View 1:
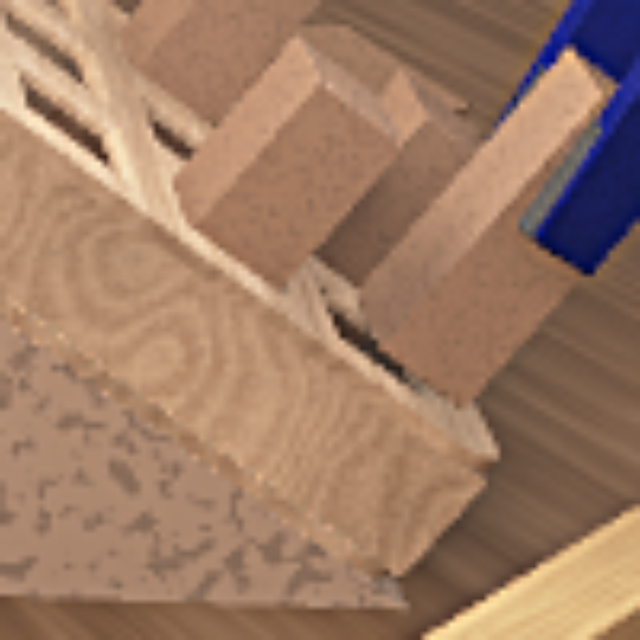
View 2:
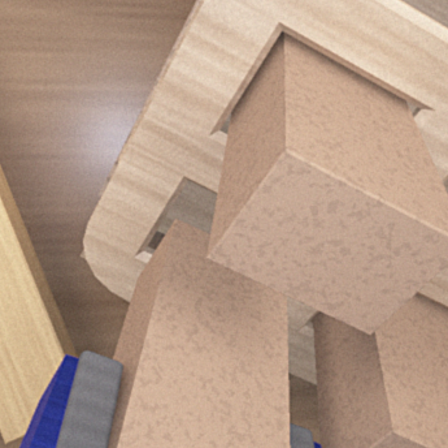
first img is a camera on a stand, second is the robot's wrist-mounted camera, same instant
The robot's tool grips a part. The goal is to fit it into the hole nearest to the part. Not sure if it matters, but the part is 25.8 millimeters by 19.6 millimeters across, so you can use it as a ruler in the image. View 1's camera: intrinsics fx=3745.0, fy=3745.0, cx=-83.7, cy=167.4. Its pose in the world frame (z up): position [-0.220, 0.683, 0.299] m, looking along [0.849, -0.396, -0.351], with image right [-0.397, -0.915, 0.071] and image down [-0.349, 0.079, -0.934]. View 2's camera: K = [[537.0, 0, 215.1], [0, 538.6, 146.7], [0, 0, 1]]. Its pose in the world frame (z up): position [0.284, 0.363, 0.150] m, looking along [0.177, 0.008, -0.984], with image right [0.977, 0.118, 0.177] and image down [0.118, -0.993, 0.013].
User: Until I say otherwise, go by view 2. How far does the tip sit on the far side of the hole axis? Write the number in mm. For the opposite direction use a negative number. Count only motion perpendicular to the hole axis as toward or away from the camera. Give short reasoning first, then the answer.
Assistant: View 2: tip at [210, 273], hole at [223, 250]
View 1: tip at [407, 352], hole at [376, 340]
Let g be the gap along the axis, d the offset away from view 2's camera, and s the offset to the right in view 2
s ≈ -2.1 mm
In view 2 it looks 5.2 mm out along the axis: 0.67 g + 0.74 d + 0.01 s = 5.2
In view 1 it looks 2.1 mm out along the axis: 0.98 g + 0.14 d + 0.14 s = 2.1
Solving: g = 1.6 mm, d = 5.6 mm
Answer: 5.6
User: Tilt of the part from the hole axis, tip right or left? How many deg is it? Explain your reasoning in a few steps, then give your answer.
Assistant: Tip at [210, 273]
30 mm back along its center line: [191, 402]
If it were straight, that would be at [190, 403]
The difference has a component of 1.0 px right
At about 6.01 px/mm, that's 1.0 / 6.01 = 0.2 mm
Its tail end leans asin(0.2 / 30) = 0° that way
Answer: 0°
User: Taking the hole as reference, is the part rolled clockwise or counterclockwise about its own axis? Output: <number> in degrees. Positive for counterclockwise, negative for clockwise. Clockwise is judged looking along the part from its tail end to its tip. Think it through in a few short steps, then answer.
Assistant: Across its tip, its midline runs from [156, 248] to [262, 297]
Matched to the hole, that would run from [156, 248] to [262, 297]
So it's rolled about 0°
Answer: 0
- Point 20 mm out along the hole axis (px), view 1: [449, 258]
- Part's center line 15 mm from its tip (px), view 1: [461, 290]
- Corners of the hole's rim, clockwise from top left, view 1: [317, 276], [407, 343], [437, 407], [344, 338]
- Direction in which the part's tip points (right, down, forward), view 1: [-0.62, 0.75, 0.24]
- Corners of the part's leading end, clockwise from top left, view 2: [176, 217], [286, 269], [240, 323], [137, 277]
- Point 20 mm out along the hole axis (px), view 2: [213, 326]
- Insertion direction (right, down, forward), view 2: [0.10, -0.52, 0.85]
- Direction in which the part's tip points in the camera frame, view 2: [0.10, -0.51, 0.85]
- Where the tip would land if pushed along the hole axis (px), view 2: [211, 268]
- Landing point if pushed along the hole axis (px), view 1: [401, 358]
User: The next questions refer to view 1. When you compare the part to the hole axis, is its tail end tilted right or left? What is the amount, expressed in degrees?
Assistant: 0°
